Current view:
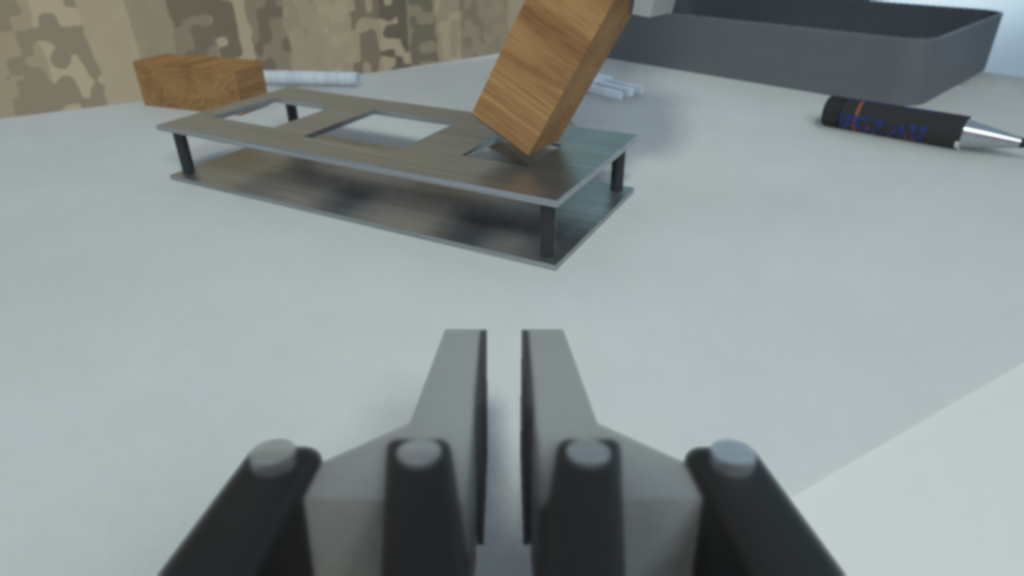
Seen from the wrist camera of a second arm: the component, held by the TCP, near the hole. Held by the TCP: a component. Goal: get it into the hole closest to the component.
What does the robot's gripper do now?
Tilt the component's back end 26° to the left and 9° further from the camera, pivoting on its leading end. Move the component 1 mm to the left and 2 mm nearer to the camera. Then guide it straight in.
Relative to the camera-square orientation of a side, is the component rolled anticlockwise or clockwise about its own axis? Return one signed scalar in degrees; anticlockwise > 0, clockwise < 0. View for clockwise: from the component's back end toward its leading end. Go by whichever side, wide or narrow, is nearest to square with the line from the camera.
-19
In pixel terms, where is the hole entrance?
[512, 149]
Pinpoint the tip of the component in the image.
[515, 130]
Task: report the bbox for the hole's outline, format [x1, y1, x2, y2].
[463, 135, 559, 165]
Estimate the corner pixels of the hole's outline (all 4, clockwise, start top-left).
[463, 154], [498, 135], [559, 144], [527, 165]
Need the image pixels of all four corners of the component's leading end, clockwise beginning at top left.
[474, 117], [505, 107], [552, 142], [525, 155]
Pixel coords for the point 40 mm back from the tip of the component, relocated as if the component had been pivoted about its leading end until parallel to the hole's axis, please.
[514, 9]
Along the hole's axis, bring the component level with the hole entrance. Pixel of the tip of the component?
[515, 147]
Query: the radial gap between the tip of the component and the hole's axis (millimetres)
3 mm
